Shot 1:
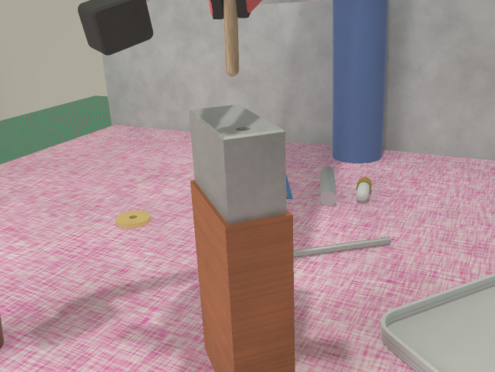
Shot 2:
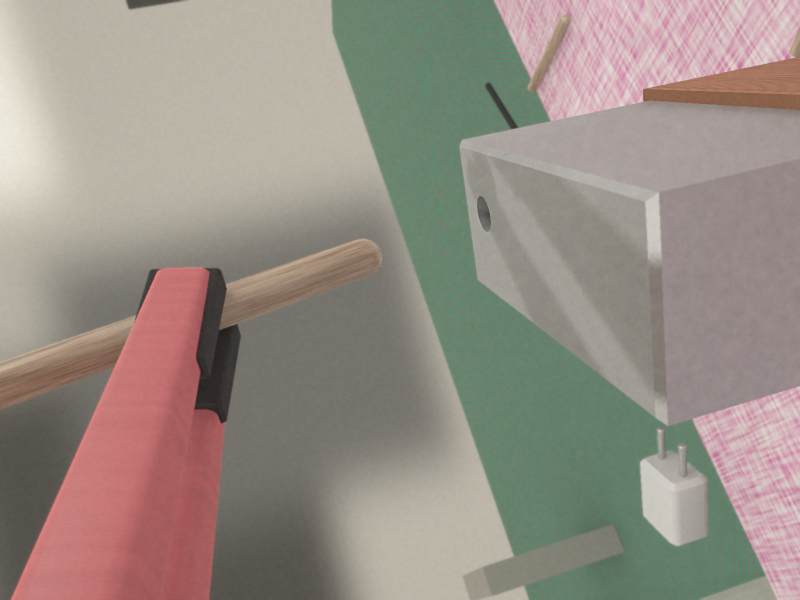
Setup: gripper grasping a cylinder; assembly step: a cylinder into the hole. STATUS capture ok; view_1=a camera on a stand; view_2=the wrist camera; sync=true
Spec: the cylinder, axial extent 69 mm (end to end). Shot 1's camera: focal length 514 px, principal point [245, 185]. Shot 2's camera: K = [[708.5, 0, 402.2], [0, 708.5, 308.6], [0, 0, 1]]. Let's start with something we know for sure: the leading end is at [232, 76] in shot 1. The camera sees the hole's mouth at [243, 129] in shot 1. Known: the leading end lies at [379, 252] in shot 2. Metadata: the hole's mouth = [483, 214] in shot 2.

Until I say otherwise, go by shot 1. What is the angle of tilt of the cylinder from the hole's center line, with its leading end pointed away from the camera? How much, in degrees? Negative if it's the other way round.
-9

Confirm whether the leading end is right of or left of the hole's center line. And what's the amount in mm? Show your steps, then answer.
Leading end at [232, 76], hole at [243, 129]
Gap along the axis ≈ 22.4 mm
Pushed straight in, it lands at [235, 124]
Its miss has a component of 7.6 px left
Scale that way ≈ 2.14 px/mm
Offset = 7.6 / 2.14 = 3.6 mm
=> left, 3.6 mm

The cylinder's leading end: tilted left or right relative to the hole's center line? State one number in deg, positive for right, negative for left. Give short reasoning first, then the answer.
Leading end at [232, 76]
30 mm back along its center line: [230, 8]
If it were straight, that would be at [228, 7]
The difference has a component of 1.6 px right
At about 2.25 px/mm, that's 1.6 / 2.25 = 0.7 mm
Its back end leans asin(0.7 / 30) = 1° that way, so its leading end points left
=> -1

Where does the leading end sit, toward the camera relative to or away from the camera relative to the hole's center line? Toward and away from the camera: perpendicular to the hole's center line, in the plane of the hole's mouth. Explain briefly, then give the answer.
Shot 1: leading end at [232, 76], hole at [243, 129]
Shot 2: leading end at [379, 252], hole at [483, 214]
Let g be the gap along the axis, d the offset away from shot 1's camera, and s the offset to the right in shot 1
s ≈ -3.6 mm
In shot 1 it looks 24.1 mm out along the axis: 0.97 g + 0.25 d = 24.1
In shot 2 it looks 2.2 mm across the axis (down is positive): 0.54 d + 0.84 s = 2.2
Solving: g = 22.4 mm, d = 9.7 mm
=> away
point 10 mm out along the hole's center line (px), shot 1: [241, 107]
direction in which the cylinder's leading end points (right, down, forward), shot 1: [0.03, 0.98, 0.20]
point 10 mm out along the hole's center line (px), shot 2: [432, 225]
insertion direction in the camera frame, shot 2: [0.95, -0.24, 0.18]
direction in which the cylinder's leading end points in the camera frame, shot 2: [0.90, -0.34, 0.28]
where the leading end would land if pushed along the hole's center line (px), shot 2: [504, 222]

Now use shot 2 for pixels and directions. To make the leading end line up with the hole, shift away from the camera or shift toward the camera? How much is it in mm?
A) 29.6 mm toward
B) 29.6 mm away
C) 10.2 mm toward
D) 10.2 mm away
D

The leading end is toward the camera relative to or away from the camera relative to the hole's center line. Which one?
toward
